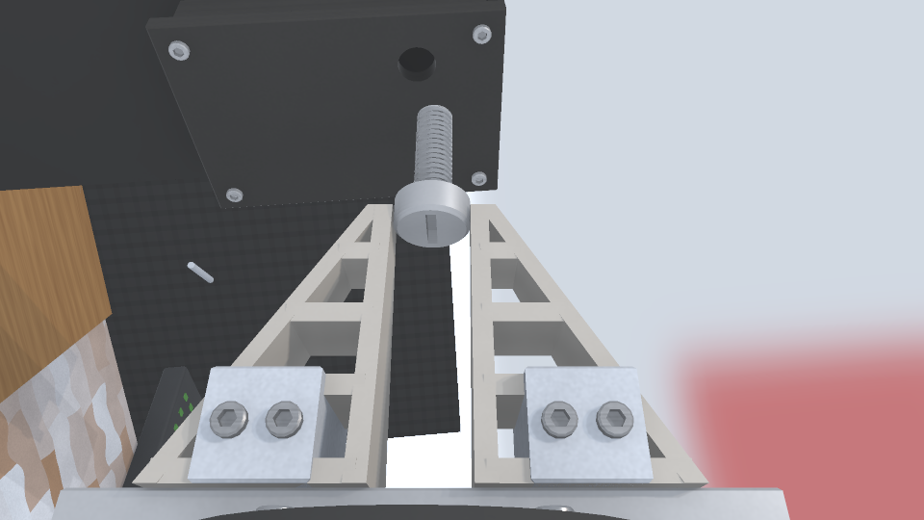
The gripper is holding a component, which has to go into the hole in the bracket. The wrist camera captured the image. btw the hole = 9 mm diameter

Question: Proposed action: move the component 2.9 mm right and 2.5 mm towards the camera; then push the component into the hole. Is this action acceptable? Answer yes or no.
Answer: No. That move goes the wrong way. Tilt the component's rear end 5 degrees right and 11 degrees towards the camera, pivoting on its tip. Shift the component 2.9 mm left and 2.5 mm towards the camera. Then push it straight in.
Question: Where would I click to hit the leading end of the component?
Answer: (434, 116)
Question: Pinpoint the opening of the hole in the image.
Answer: (417, 64)
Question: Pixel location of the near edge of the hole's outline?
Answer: (415, 47)
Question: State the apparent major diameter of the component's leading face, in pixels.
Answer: 35 px
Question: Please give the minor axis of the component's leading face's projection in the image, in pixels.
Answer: 24 px
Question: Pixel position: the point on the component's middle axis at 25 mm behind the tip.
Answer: (432, 210)
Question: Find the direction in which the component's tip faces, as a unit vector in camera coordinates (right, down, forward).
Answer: [0.00, -0.86, 0.51]
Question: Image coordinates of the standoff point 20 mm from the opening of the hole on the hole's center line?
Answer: (421, 115)
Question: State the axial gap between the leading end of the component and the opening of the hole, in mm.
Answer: 17.4 mm
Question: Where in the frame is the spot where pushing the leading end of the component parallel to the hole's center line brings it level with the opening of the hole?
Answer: (430, 73)
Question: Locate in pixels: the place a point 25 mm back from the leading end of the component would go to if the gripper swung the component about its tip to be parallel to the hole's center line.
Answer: (442, 193)
